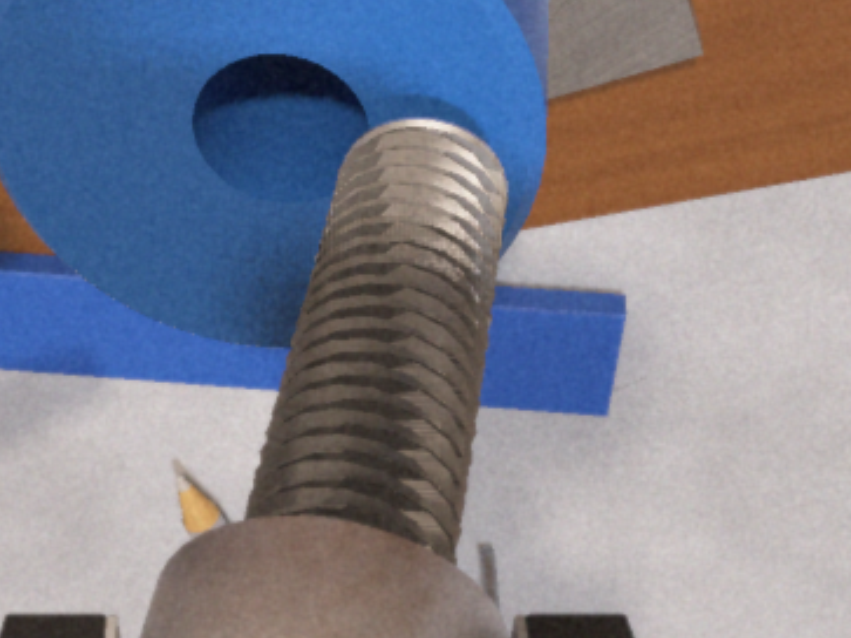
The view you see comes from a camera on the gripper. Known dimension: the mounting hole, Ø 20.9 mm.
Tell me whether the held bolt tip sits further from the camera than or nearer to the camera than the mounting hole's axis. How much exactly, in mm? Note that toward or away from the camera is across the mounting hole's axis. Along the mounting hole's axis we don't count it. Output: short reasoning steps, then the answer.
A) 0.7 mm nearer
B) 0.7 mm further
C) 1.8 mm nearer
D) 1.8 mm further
Leading end at (423, 184), mounting hole at (280, 131)
Gap along the axis ≈ 4.4 mm
Pushed straight in, it lands at (426, 161)
Its miss has a component of 4.6 px further from the camera
Scale that way ≈ 7.05 px/mm
Offset = 4.6 / 7.05 = 0.7 mm
=> B
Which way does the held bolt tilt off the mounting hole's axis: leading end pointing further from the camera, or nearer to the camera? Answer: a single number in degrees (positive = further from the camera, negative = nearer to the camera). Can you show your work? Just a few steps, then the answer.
If it were straight, the held bolt would be seen about 37° from end-on
It's seen about 38° from end-on
Its back end leans 38 - 37 = 1° further from the camera, so its leading end points nearer to the camera
=> -1
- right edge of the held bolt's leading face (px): (501, 200)
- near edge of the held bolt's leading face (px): (437, 120)
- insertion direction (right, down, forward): [0.13, -0.71, 0.69]
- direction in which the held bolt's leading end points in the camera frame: [0.19, -0.71, 0.68]
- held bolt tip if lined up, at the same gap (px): (275, 153)
